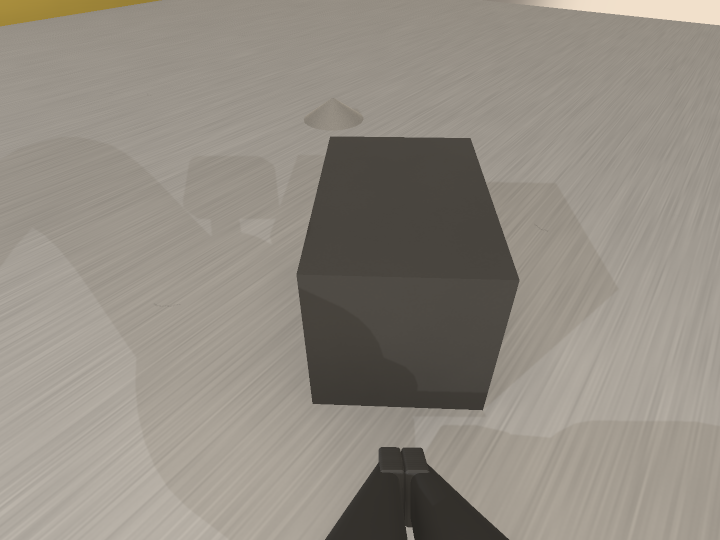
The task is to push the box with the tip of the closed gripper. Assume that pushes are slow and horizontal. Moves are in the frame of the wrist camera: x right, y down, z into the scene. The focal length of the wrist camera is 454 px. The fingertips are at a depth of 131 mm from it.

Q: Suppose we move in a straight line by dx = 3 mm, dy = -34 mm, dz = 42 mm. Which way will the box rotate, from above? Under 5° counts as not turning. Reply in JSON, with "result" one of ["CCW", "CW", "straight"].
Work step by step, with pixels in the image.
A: The push goes from (400, 472) to (397, 333).
In the image, it goes mostly up.
The center of mass is at (398, 259). Projected to the push's height, it's at (396, 290).
The push's line passes through the center of mass.
Pushing up, through the center of mass, slides it with almost no turn.
Answer: {"result": "straight"}
